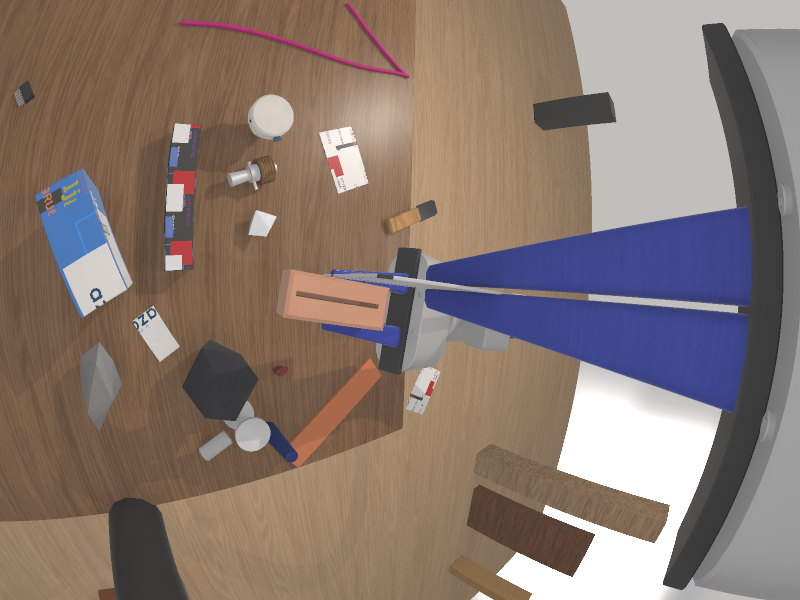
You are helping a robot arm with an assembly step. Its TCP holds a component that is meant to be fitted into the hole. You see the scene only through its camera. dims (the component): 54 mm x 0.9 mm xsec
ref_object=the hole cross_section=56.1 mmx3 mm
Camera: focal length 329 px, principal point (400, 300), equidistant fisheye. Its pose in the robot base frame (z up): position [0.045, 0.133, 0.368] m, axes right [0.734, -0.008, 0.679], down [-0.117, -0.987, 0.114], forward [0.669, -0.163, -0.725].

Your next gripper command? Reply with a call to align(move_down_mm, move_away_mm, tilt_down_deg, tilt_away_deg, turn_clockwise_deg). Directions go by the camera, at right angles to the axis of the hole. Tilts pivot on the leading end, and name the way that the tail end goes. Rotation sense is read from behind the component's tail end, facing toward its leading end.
align(12.9, -0.7, -1, 8, 3)

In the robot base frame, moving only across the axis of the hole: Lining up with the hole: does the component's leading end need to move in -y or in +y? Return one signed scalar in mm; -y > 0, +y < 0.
12

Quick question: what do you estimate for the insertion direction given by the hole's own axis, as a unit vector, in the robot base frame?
[0.24, -0.07, -0.97]

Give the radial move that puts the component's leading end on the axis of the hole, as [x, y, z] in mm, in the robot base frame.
[-3.3, -12.5, 0.1]

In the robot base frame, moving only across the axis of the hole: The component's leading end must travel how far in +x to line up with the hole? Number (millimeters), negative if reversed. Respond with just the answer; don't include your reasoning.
-3

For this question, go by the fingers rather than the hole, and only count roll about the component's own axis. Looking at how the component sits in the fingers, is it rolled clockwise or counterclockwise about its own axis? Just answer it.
clockwise

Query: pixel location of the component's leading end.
(377, 281)

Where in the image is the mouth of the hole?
(339, 300)

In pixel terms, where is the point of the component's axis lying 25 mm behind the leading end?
(395, 283)

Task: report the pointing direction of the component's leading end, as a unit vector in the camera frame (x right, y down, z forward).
[-0.36, -0.07, 0.93]

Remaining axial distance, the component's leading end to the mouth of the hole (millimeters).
53 mm

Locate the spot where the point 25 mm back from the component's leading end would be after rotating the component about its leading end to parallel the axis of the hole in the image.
(402, 282)

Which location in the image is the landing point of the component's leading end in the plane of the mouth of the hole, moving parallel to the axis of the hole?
(342, 280)
